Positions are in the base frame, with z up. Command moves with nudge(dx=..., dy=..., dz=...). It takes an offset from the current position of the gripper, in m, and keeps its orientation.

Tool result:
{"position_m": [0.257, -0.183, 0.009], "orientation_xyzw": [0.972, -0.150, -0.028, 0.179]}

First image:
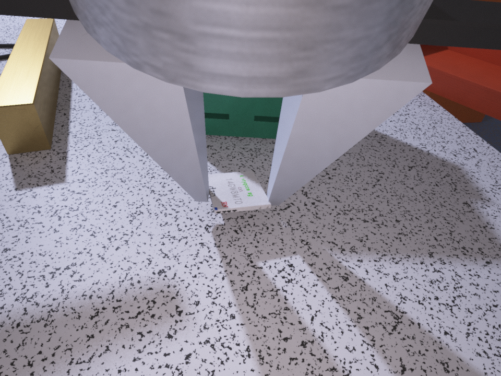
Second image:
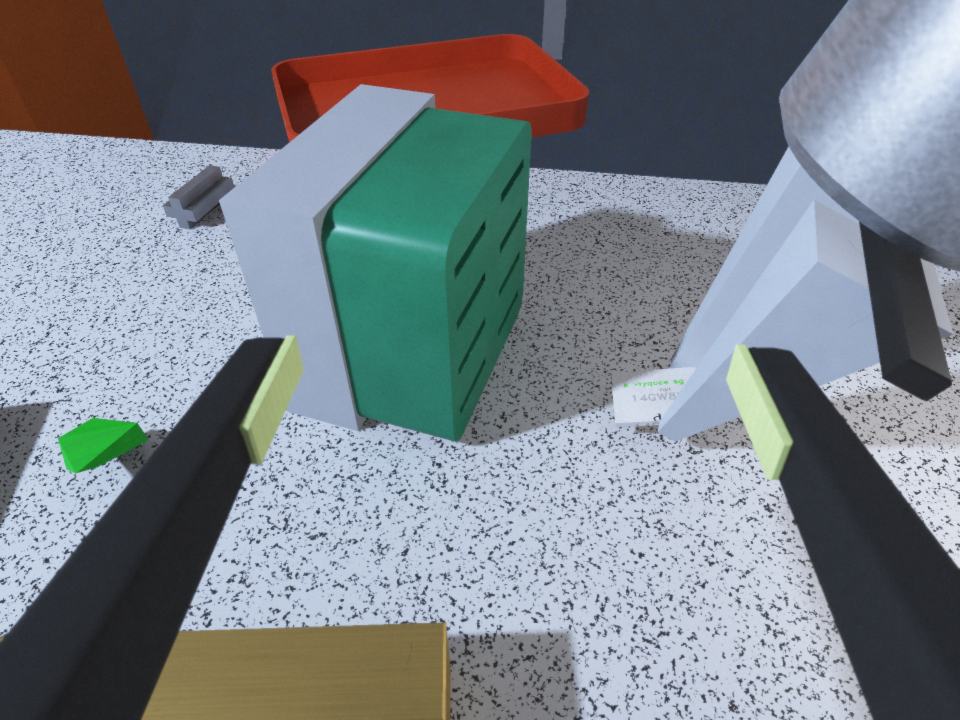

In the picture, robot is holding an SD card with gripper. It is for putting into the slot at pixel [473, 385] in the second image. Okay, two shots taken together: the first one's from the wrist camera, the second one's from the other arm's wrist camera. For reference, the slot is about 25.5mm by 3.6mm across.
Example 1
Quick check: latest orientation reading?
[0.972, -0.150, -0.028, 0.179]

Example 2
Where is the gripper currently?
[0.257, -0.183, 0.009]
